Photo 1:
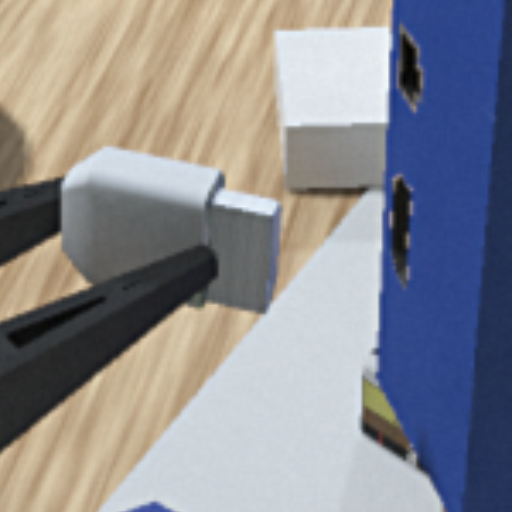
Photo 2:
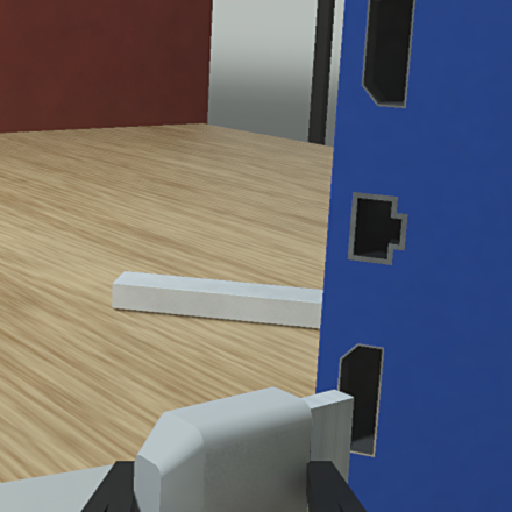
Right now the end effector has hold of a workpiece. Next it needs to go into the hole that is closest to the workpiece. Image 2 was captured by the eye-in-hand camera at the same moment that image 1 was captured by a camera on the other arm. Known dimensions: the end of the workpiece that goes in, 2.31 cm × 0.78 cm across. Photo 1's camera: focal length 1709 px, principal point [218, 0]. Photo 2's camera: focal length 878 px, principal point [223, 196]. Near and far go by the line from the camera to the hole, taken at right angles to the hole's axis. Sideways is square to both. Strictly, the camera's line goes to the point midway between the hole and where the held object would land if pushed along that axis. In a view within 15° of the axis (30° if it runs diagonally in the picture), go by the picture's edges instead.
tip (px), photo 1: [274, 254]
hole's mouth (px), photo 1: [400, 228]
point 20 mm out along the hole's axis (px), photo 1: [300, 249]
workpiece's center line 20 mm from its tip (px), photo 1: [172, 231]
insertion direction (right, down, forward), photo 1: [0.96, -0.16, 0.23]
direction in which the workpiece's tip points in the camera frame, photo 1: [0.96, 0.18, -0.23]
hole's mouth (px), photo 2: [358, 399]
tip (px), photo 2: [334, 452]
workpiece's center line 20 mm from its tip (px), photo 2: [250, 478]
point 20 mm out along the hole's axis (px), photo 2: [339, 440]
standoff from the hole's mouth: 25.0 mm
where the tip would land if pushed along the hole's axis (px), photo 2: [358, 399]
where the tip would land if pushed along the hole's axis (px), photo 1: [400, 227]
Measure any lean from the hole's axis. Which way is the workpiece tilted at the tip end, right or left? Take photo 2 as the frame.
Right
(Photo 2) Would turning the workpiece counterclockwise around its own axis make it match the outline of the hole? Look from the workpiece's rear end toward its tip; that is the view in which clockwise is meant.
no
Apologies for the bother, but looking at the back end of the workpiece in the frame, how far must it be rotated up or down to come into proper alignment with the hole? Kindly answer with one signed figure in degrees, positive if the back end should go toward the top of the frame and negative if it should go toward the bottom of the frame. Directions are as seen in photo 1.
-24°
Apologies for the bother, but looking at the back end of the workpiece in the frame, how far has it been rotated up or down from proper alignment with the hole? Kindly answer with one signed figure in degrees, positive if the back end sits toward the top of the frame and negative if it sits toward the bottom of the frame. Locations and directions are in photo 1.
+24°
